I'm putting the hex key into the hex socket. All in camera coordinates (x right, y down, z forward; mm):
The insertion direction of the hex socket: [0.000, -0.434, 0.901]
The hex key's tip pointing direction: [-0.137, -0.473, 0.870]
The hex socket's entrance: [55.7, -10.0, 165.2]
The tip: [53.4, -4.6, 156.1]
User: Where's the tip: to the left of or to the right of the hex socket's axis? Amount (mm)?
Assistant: left, 2.3 mm
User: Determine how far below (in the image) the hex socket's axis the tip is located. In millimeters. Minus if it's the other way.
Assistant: 0.9
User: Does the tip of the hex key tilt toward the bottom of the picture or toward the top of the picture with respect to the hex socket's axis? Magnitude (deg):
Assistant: up, 3°
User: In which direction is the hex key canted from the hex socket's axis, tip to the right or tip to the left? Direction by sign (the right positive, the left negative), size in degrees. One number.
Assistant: -8
